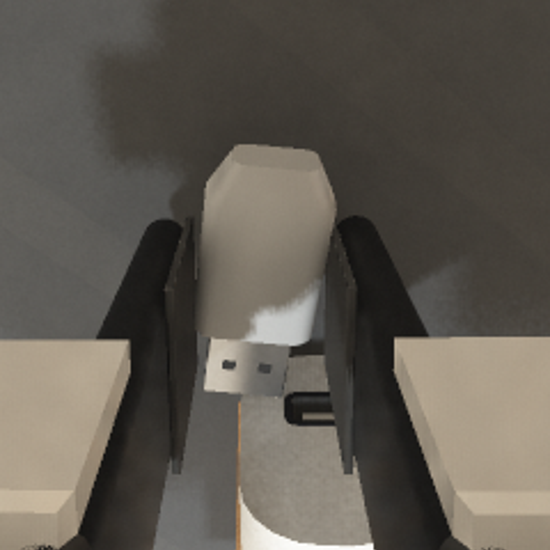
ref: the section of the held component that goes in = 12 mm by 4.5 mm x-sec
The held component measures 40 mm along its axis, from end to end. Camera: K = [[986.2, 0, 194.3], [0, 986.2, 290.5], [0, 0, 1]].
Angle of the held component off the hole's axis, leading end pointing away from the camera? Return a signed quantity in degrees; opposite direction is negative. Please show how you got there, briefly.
Leading end at x=242, y=384
30 mm back along its center line: x=267, y=220
If it were straight, that would be at x=238, y=214
The difference has a component of 4.2 px toward the camera
At about 3.73 px/mm, that's 4.2 / 3.73 = 1.1 mm
Its tail end leans asin(1.1 / 30) = 2° that way, so its leading end points away from the camera
Final answer: +2

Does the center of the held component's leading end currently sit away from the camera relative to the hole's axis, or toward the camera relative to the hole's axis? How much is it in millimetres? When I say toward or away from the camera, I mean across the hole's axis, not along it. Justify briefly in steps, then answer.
Leading end at x=242, y=384, hole at x=334, y=408
Gap along the axis ≈ 2.0 mm
Pushed straight in, it lands at x=243, y=395
Its miss has a component of 11.8 px away from the camera
Scale that way ≈ 4.32 px/mm
Offset = 11.8 / 4.32 = 2.7 mm
Final answer: Away, 2.7 mm

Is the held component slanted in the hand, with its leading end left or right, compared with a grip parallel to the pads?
Left

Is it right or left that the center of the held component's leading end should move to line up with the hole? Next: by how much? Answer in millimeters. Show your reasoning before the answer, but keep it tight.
Leading end at x=242, y=384, hole at x=334, y=408
Gap along the axis ≈ 2.0 mm
Pushed straight in, it lands at x=243, y=395
Its miss has a component of 91.5 px left
Scale that way ≈ 6.6 px/mm
Offset = 91.5 / 6.6 = 13.9 mm
Final answer: Right, 13.9 mm

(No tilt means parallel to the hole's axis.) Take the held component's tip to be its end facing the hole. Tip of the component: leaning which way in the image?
Left

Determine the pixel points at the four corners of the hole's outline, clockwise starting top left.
x=291, y=397, x=375, y=397, x=379, y=420, x=292, y=420

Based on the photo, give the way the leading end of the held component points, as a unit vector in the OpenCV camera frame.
[-0.08, 0.80, 0.60]

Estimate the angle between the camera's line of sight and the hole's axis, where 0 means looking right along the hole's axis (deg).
49°
